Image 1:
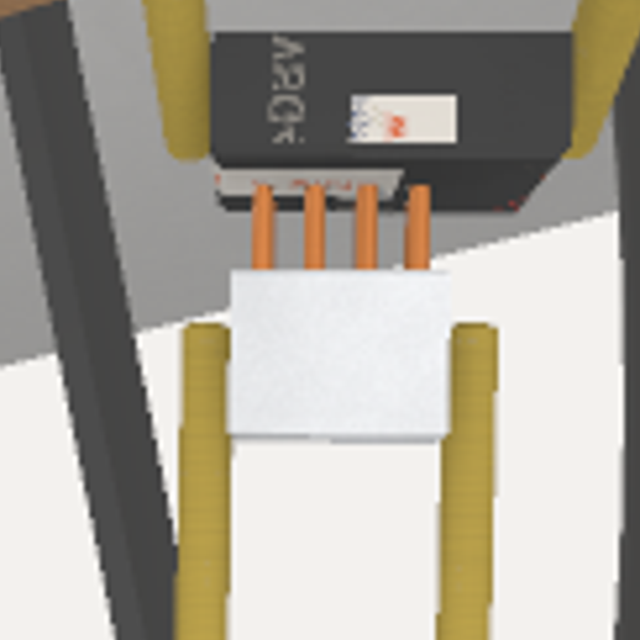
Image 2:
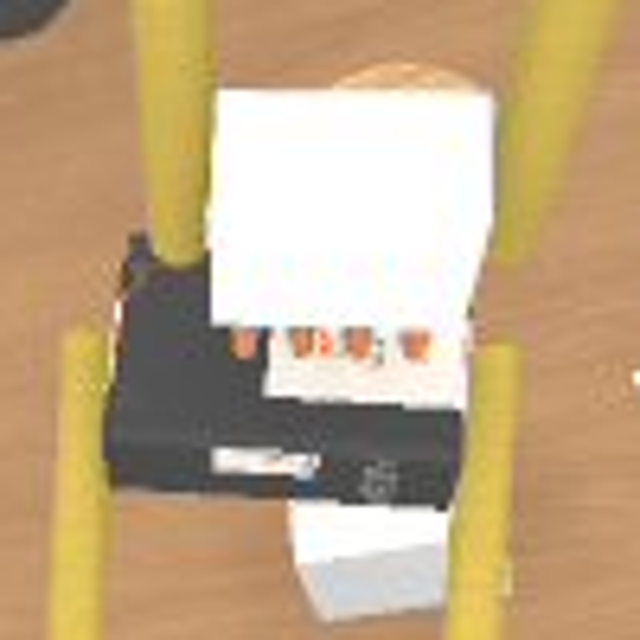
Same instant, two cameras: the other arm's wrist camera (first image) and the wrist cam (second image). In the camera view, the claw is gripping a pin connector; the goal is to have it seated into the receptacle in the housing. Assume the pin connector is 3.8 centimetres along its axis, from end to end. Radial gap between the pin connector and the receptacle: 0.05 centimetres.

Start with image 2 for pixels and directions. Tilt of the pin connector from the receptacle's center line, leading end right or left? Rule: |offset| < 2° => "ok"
ok

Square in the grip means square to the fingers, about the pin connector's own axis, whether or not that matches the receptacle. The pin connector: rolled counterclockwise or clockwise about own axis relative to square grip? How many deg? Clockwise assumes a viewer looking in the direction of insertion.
clockwise, 2°

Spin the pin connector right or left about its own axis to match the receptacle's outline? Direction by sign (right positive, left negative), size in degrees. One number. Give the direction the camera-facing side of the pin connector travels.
-2

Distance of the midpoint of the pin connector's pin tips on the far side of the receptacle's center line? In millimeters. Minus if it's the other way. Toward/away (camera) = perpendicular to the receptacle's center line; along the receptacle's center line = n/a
-3.5

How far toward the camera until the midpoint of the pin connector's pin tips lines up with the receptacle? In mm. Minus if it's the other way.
-3.5

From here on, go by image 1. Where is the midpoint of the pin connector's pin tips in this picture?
(341, 195)

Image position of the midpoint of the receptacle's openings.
(339, 197)

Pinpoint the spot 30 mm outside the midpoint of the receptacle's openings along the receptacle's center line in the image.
(335, 386)

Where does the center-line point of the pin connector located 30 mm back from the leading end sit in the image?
(336, 388)

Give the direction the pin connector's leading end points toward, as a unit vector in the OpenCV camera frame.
[0.02, -1.00, -0.03]

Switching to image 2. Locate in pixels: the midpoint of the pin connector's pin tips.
(330, 325)

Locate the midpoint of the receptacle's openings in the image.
(331, 307)

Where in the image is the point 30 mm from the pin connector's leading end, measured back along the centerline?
(346, 193)

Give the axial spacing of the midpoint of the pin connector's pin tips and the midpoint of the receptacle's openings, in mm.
0.7 mm

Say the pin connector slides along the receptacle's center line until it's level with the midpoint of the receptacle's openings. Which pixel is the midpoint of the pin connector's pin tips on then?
(330, 328)

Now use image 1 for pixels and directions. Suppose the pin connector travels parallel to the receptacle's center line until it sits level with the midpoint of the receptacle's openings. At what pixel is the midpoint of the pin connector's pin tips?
(341, 191)
